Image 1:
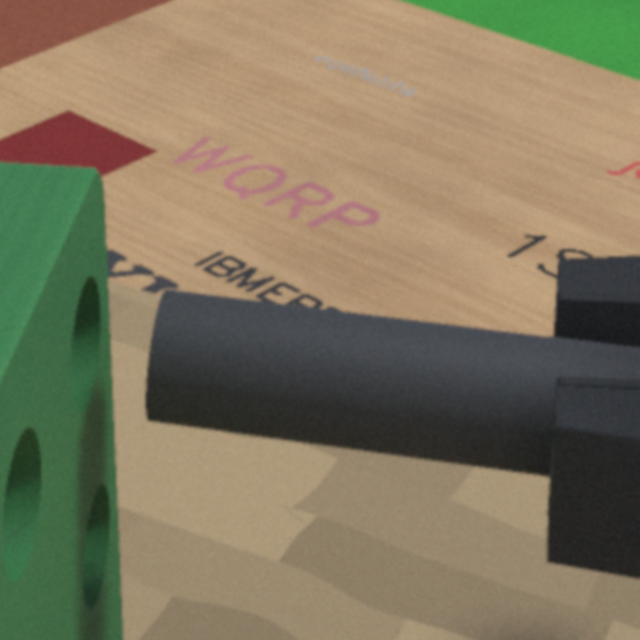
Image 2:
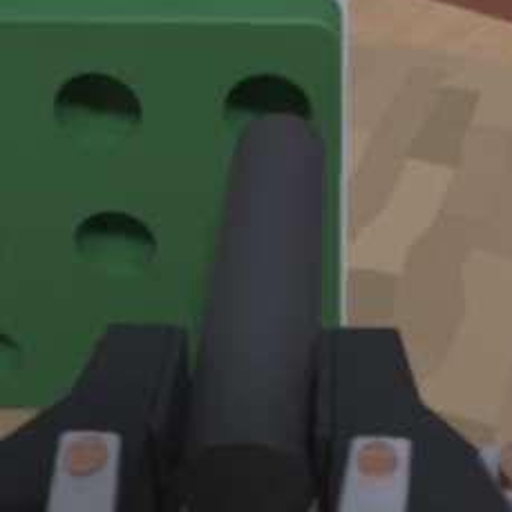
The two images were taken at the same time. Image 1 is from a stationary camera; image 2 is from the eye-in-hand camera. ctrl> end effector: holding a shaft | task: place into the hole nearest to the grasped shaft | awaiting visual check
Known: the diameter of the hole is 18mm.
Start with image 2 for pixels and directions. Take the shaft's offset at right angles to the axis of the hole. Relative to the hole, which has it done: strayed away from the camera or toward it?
away

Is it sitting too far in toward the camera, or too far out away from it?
Too far out away from it

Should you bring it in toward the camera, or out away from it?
In toward the camera

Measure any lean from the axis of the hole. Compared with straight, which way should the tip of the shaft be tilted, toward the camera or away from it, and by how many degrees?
Away from the camera, 3°

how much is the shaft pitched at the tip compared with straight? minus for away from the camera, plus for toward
+3°

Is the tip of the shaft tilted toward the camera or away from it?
toward

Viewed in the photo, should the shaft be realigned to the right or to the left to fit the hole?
Left

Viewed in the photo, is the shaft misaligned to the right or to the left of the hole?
Right
